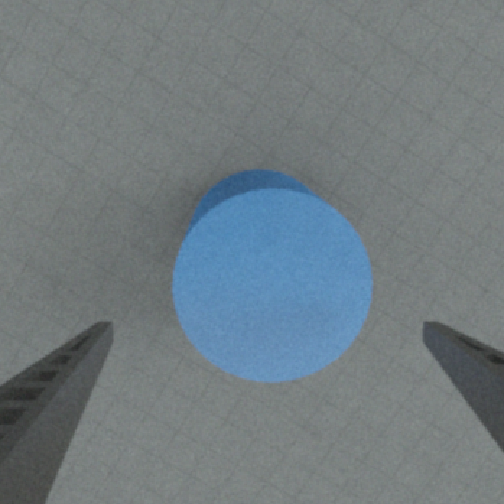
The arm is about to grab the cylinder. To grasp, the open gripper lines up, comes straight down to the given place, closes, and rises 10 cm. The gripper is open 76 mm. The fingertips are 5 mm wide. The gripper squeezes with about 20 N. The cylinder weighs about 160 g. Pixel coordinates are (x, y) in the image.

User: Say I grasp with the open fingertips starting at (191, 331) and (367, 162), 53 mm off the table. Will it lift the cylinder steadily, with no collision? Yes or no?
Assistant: Yes
